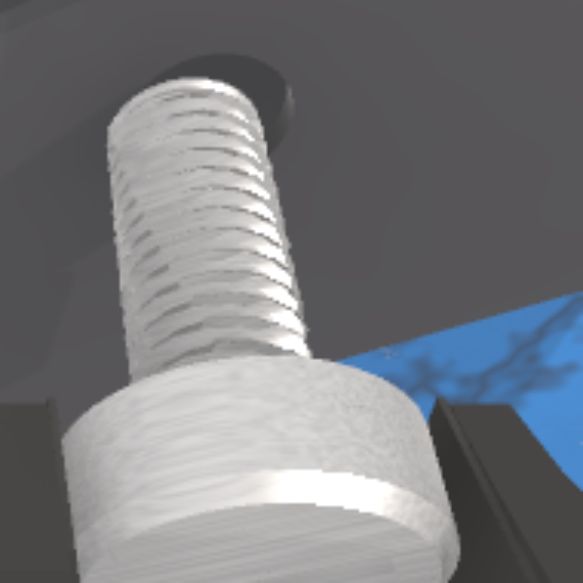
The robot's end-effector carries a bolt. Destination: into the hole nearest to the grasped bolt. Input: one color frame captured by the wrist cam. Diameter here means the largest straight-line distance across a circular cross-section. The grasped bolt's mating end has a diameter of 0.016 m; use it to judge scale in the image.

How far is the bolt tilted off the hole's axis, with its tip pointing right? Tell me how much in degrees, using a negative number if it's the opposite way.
2

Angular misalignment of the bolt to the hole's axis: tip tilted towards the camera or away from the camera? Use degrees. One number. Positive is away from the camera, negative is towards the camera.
-1

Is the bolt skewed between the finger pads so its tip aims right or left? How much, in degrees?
right, 1 deg

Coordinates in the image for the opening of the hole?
(208, 121)

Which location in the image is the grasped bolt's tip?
(182, 133)

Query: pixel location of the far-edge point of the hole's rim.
(221, 179)

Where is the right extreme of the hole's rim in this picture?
(292, 100)

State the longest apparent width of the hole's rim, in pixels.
170 px

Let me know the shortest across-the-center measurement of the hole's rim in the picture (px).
124 px

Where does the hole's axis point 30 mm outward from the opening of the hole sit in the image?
(260, 344)

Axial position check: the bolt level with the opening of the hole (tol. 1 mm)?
yes

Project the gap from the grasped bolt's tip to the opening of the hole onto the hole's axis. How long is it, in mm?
0.5 mm

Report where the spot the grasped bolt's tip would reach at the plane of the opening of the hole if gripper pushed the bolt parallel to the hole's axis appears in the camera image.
(181, 130)
